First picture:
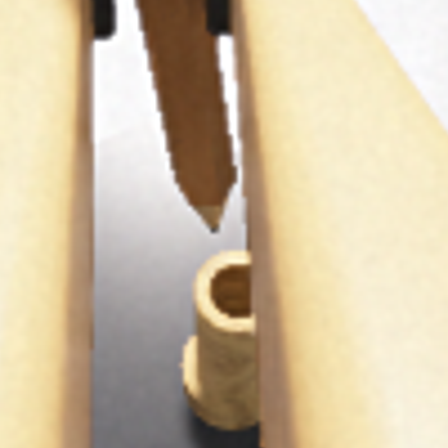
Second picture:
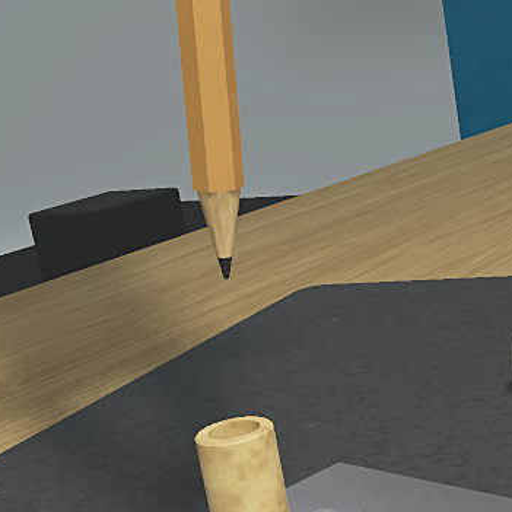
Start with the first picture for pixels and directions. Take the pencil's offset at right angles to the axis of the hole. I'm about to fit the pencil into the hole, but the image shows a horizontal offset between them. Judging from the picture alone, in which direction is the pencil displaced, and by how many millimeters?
Left, 3.8 mm.

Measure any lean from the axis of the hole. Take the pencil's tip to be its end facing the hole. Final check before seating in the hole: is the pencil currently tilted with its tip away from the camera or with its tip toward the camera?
It is tilted with its tip 3° toward the camera.

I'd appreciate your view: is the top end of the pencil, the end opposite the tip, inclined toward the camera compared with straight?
No

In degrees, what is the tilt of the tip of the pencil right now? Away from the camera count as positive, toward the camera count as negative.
-3°

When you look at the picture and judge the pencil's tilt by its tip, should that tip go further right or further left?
The tip should go further left.

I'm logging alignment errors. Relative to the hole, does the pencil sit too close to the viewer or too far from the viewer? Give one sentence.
It sits too close to the viewer.
